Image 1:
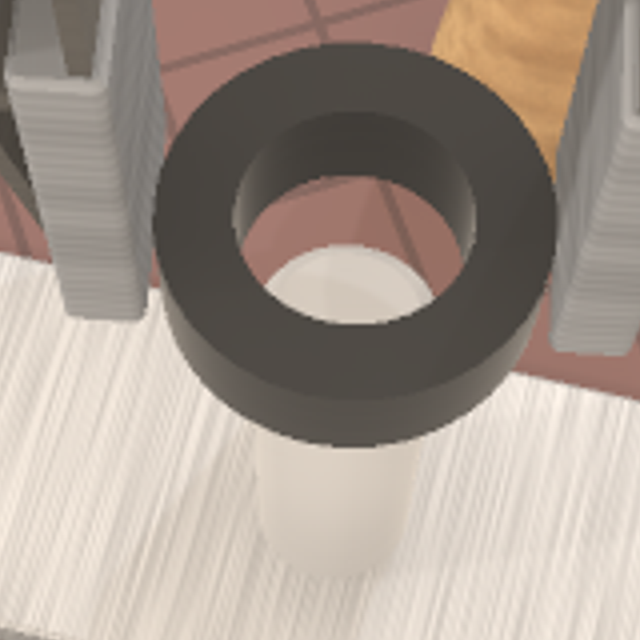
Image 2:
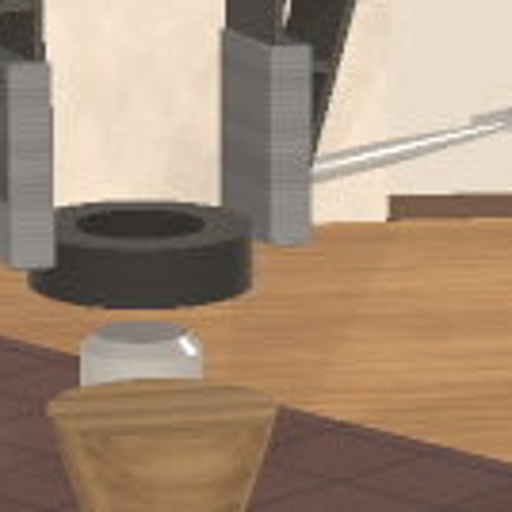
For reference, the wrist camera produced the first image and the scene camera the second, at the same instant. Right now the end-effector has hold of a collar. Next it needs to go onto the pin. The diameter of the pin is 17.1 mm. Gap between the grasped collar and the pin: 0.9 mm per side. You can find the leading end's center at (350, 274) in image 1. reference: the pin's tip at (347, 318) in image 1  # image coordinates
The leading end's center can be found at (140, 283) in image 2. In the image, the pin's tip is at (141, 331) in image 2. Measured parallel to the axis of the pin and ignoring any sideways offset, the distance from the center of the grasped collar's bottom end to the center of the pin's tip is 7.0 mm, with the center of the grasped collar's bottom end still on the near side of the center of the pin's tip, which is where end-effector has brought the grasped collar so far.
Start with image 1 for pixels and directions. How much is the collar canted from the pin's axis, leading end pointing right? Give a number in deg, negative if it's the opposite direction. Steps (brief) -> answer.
Leading end at (350, 274)
10 mm back along its center line: (356, 204)
If it were straight, that would be at (356, 204)
The difference has a component of 0.0 px left
At about 12.91 px/mm, that's 0.0 / 12.91 = 0.0 mm
Its tail end leans asin(0.0 / 10) = 0° that way
Answer: 0
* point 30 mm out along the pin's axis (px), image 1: (364, 92)
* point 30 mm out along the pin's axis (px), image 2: (138, 121)
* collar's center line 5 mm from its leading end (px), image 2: (140, 248)
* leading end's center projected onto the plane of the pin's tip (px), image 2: (141, 331)
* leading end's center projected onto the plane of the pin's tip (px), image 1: (347, 318)
